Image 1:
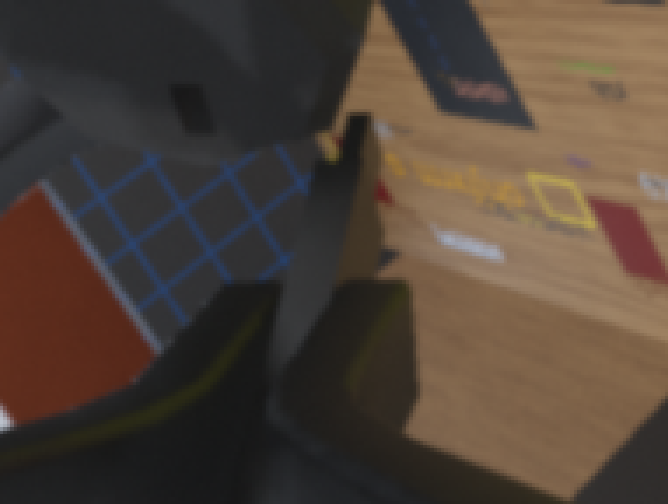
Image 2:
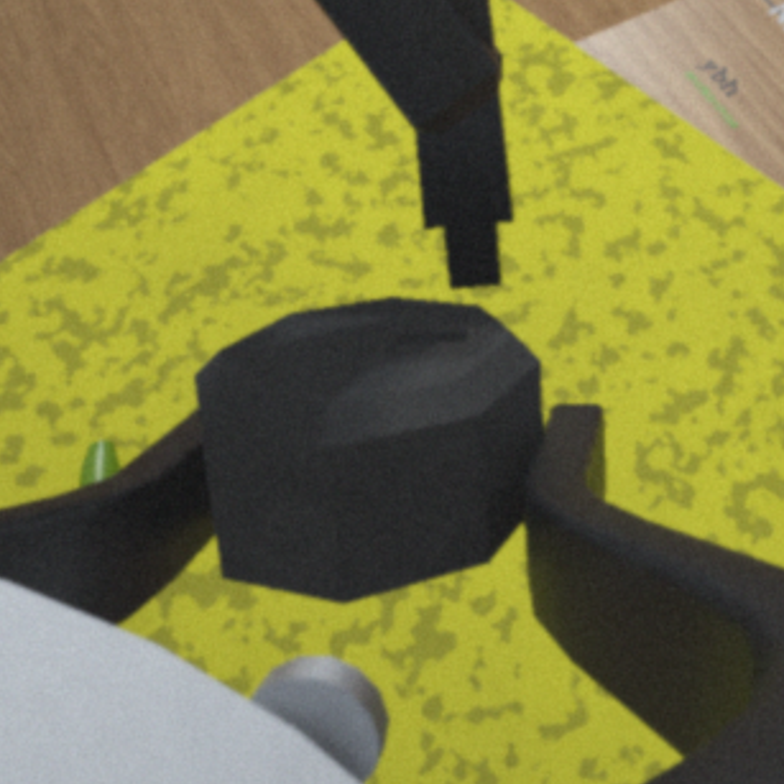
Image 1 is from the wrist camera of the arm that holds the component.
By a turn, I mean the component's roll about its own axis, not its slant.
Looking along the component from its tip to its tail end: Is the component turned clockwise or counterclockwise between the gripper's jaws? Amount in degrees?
0 degrees
